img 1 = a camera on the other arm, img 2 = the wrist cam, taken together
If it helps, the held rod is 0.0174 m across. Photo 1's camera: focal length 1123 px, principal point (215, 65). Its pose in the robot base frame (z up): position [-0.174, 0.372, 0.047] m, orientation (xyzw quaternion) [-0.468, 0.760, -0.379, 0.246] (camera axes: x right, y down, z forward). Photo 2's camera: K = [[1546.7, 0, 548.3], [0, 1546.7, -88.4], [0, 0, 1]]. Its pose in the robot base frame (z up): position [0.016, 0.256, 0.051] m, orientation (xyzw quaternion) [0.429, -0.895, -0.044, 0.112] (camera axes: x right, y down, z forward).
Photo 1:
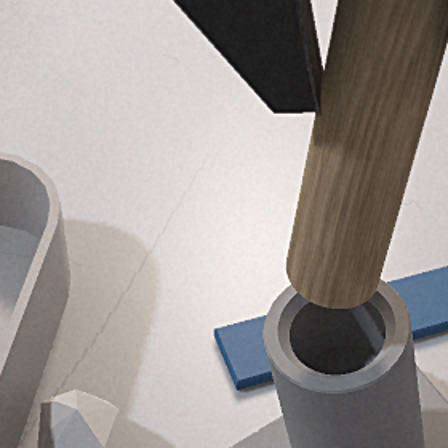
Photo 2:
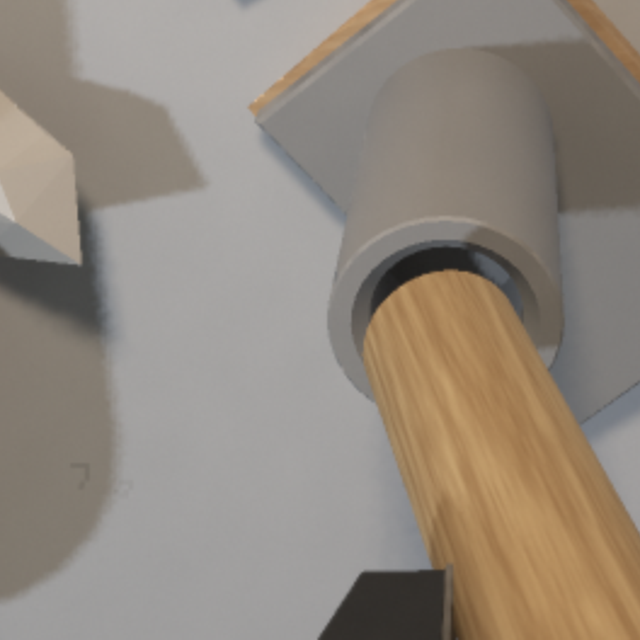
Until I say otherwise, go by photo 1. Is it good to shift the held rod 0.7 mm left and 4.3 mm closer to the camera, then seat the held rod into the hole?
No. Swing the held rod's tail end 15° left, pivoting on its leading end. Then make that move, and guide it straight in.
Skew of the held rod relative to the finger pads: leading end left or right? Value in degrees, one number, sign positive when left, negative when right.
15
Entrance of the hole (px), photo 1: (336, 326)
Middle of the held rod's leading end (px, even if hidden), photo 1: (330, 277)
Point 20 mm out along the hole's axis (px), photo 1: (323, 260)
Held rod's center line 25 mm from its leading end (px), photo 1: (353, 184)
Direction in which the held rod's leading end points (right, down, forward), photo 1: [-0.09, 0.76, 0.65]
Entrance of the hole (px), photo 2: (445, 324)
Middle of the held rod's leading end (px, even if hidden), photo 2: (438, 336)
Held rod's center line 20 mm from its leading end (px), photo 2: (481, 433)
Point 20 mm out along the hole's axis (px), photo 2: (438, 428)
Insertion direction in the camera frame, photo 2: [-0.02, -0.29, 0.96]
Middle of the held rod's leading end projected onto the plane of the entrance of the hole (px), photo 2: (441, 291)
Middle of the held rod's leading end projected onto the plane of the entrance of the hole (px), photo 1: (336, 307)
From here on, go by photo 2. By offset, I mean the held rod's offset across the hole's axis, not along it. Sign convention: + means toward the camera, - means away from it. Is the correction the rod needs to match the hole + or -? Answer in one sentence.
The correction is -.
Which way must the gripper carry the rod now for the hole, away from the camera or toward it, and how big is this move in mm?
Away from the camera, 4.3 mm.
